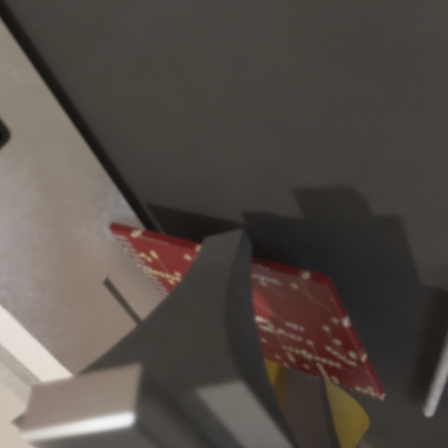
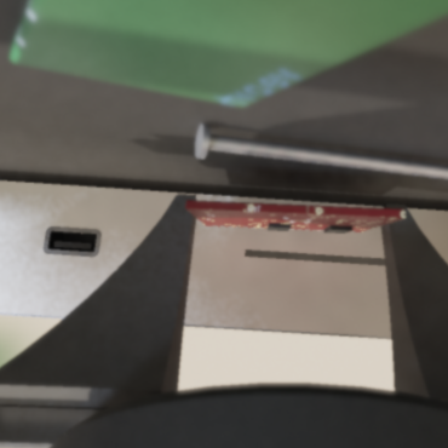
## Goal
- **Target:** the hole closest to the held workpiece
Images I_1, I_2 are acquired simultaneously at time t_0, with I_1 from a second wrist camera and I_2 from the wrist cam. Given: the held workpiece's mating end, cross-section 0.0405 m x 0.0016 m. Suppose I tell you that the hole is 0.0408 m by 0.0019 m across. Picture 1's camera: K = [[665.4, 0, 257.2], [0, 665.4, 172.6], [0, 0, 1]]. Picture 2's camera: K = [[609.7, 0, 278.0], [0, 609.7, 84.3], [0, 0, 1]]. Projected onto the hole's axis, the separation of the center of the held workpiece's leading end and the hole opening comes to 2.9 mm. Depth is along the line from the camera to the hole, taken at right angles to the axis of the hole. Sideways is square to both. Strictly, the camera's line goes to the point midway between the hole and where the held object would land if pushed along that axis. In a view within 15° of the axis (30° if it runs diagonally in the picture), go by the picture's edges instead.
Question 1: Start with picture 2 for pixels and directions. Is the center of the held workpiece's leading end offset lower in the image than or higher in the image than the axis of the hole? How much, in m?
higher, 0.0080 m
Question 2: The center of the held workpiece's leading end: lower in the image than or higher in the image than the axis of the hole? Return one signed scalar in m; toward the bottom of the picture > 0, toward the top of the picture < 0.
-0.0080
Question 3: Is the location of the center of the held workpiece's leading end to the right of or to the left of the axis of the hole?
left
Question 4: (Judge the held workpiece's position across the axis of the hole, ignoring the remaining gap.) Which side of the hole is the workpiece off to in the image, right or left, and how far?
Left, 10.4 mm
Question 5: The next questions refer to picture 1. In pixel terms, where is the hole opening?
(147, 331)
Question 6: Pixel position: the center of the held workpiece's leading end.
(154, 281)
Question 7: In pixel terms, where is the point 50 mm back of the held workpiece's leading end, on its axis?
(354, 343)
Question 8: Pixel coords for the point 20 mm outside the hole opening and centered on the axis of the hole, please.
(215, 356)
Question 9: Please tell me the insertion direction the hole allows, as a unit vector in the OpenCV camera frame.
[-0.81, -0.13, 0.57]
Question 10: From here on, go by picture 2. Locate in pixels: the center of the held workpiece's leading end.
(283, 226)
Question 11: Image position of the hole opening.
(321, 258)
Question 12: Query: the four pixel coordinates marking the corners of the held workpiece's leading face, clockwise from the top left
(206, 220), (358, 226), (358, 232), (206, 226)
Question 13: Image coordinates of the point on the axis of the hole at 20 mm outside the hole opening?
(331, 256)
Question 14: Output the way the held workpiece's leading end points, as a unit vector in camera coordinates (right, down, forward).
[-0.04, 0.29, 0.96]
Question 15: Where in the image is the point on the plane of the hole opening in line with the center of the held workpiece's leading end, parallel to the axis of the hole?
(282, 227)
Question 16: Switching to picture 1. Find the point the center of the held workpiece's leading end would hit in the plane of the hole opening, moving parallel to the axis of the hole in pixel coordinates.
(145, 278)
